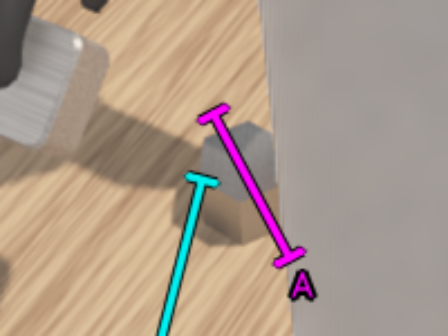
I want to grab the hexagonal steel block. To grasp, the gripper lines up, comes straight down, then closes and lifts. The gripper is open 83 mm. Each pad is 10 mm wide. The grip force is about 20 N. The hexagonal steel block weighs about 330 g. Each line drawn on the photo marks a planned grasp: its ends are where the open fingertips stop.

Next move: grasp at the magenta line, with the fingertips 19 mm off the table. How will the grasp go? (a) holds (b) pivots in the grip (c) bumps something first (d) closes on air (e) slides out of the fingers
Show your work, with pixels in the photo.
Open fingertips: (213, 114) and (289, 257)
Way in: clear.
The fingers overlap it by 17 mm from their tips.
Width at the pads: 36 mm
Once gripped, the pads press on it head-on.
Weight: about 330 g
Center of mass: (245, 183), 2 mm horizontally from the middle of where it's gripped
The pads can hold that.
Answer: a
